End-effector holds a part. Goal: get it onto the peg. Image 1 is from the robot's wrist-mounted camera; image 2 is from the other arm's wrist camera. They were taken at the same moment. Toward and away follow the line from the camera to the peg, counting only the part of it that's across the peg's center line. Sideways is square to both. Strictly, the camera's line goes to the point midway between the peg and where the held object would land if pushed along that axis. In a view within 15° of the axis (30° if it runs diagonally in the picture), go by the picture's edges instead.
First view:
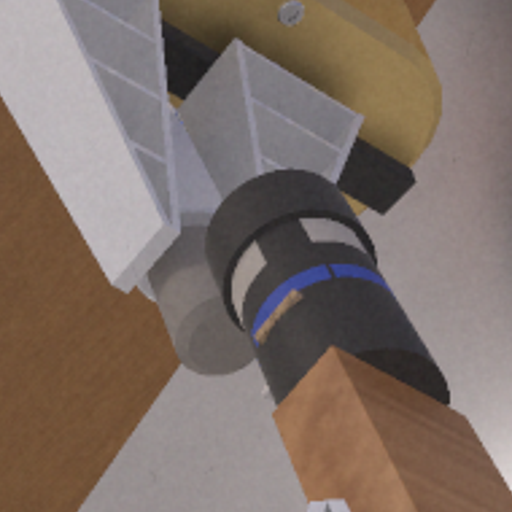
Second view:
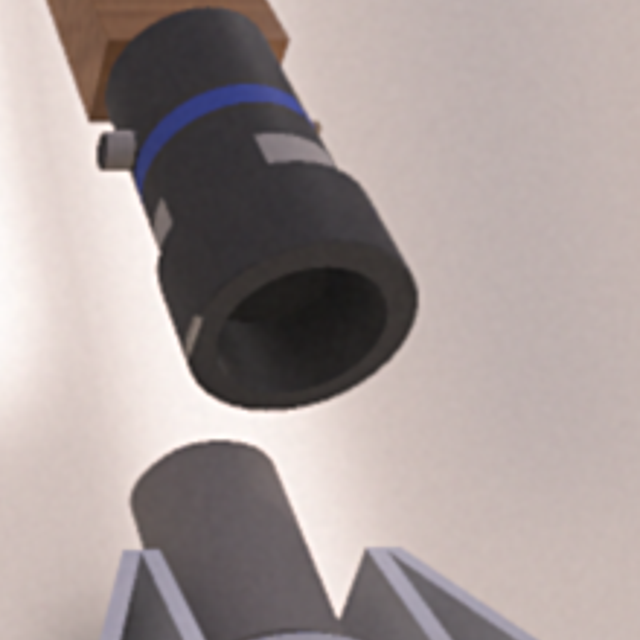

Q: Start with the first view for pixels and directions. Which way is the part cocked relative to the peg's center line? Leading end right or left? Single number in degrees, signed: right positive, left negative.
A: +1

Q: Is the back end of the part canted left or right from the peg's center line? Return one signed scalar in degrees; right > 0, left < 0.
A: -1

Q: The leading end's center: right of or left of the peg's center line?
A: right

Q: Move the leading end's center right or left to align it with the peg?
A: left

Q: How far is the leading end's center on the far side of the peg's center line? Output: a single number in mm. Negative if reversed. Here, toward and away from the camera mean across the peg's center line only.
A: -13

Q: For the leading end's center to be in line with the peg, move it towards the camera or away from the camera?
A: away
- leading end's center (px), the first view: [276, 235]
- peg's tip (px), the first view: [224, 342]
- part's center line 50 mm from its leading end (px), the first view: [390, 456]
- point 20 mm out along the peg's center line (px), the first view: [259, 422]
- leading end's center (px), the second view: [301, 332]
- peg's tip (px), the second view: [198, 477]
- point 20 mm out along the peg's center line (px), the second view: [149, 341]
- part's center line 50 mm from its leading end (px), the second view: [170, 46]
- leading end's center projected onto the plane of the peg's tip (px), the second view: [304, 341]
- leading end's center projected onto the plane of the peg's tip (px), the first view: [274, 232]

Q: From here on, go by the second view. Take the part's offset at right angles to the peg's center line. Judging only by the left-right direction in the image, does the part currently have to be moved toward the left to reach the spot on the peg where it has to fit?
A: Yes

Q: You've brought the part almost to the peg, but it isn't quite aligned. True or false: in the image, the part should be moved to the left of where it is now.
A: True
